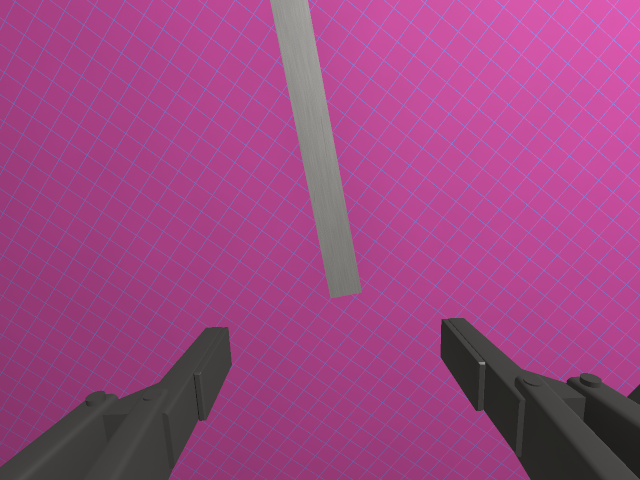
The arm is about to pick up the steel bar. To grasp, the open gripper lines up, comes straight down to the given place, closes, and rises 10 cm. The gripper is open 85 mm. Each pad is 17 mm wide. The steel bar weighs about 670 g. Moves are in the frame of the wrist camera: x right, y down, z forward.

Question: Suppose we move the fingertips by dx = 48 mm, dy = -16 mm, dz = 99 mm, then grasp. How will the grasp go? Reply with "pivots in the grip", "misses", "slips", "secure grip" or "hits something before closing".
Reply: hits something before closing

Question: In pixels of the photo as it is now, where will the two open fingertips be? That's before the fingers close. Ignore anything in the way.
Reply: (337, 278) and (460, 273)

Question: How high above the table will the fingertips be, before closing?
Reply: 4 mm

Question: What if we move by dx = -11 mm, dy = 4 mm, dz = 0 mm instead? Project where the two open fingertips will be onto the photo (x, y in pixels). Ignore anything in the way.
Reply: (203, 355) and (413, 348)

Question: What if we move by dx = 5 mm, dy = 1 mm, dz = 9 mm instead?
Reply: (247, 340) and (445, 333)
